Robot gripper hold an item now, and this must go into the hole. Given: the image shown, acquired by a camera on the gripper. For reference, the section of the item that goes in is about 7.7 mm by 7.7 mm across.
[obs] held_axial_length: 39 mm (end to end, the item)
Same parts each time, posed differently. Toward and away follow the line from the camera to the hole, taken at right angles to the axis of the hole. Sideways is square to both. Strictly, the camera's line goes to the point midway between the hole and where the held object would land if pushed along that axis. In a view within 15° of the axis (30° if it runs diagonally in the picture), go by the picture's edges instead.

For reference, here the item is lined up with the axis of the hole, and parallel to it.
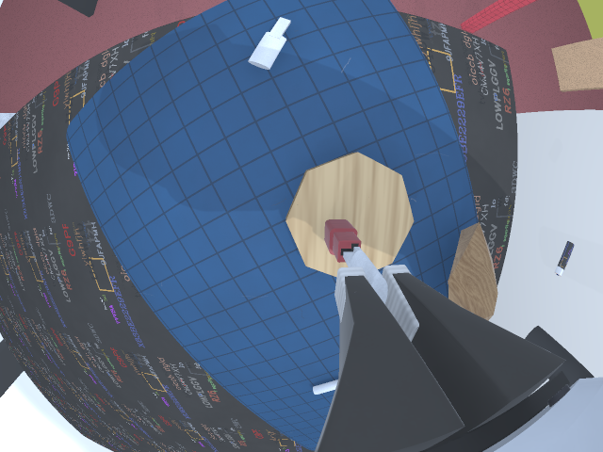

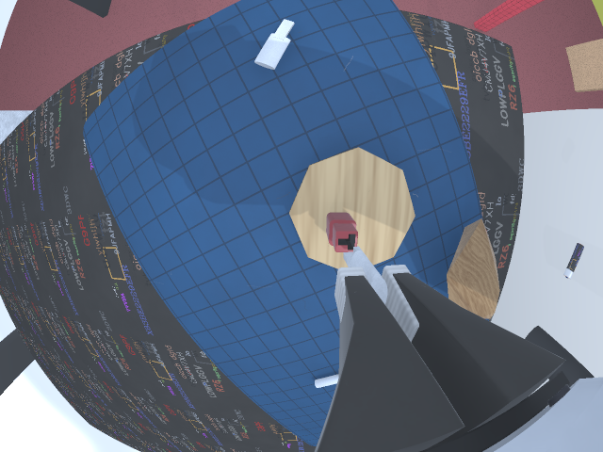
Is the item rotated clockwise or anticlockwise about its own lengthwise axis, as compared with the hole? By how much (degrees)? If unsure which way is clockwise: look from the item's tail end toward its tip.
Anticlockwise, 4 degrees
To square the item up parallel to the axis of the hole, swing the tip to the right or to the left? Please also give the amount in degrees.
Right, 3 degrees
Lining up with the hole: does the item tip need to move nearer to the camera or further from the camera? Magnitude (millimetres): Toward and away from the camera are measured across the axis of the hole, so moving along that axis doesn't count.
Nearer, 3 mm
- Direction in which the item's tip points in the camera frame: [-0.04, -0.27, 0.96]
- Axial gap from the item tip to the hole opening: 9 mm

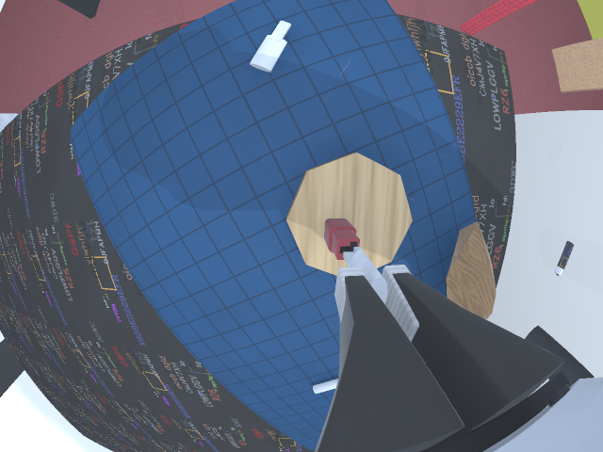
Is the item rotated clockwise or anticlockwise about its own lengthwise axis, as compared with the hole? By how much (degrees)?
0 degrees
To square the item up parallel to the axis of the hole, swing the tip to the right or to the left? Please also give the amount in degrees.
0 degrees
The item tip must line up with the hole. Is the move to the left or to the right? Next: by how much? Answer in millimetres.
0 mm
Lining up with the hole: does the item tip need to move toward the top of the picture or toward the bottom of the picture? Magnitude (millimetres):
0 mm
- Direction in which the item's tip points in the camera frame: [-0.04, -0.27, 0.96]
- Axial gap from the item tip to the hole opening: 6 mm

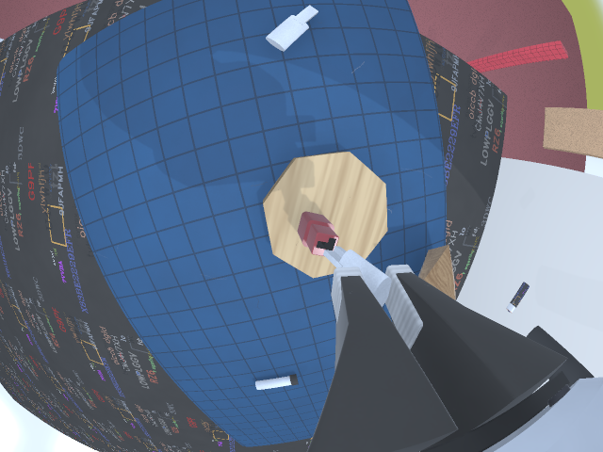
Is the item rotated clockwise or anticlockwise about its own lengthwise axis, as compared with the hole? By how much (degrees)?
Clockwise, 2 degrees
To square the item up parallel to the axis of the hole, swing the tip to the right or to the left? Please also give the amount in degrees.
Right, 11 degrees
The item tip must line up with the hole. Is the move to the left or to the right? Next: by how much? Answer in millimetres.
Left, 1 mm
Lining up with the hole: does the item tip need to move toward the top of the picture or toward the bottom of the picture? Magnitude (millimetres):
Up, 2 mm
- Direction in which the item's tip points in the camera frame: [-0.34, -0.31, 0.89]
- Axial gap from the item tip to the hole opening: 5 mm

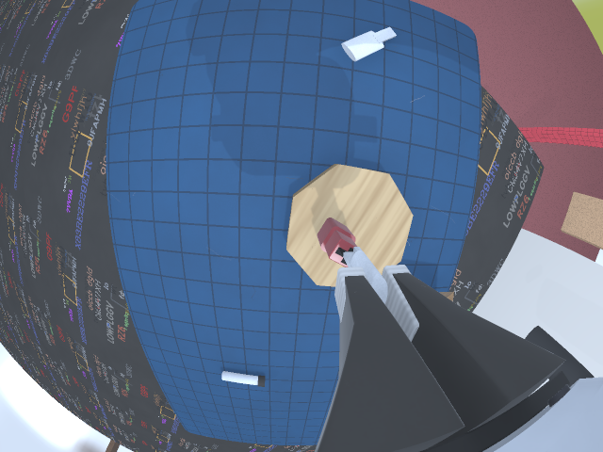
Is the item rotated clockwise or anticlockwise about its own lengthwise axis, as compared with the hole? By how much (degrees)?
Anticlockwise, 31 degrees
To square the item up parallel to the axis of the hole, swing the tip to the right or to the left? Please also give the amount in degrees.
0 degrees
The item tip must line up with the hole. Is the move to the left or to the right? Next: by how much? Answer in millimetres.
Left, 3 mm
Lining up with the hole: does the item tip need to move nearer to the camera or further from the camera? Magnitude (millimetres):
Nearer, 2 mm
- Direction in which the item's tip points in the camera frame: [-0.04, -0.27, 0.96]
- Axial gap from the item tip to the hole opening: 0 mm
